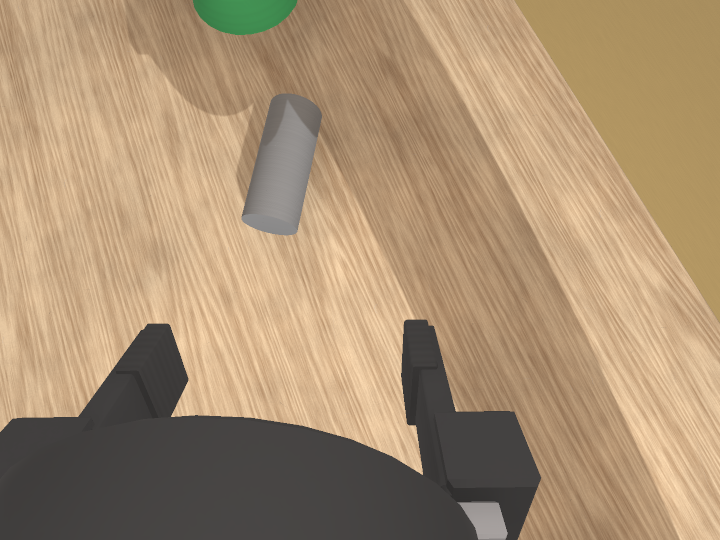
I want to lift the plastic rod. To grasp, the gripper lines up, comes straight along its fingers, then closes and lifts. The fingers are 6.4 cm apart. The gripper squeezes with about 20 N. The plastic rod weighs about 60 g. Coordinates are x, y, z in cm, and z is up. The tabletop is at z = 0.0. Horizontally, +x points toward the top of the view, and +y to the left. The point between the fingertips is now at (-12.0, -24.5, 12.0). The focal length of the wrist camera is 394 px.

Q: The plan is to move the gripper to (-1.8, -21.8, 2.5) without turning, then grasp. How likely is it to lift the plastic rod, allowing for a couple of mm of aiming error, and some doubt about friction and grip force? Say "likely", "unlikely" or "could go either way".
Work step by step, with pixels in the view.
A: Open fingertips: (227, 181) and (336, 179)
Their height above the table: 2.5 cm
Way in: clear.
The fingers overlap it by 2.1 cm from their tips.
Width at the pads: 3.2 cm
Once gripped, the pads press on it about 10° from head-on.
Weight: about 60 g
Center of mass: (283, 166)
The pads can hold that.
Answer: likely
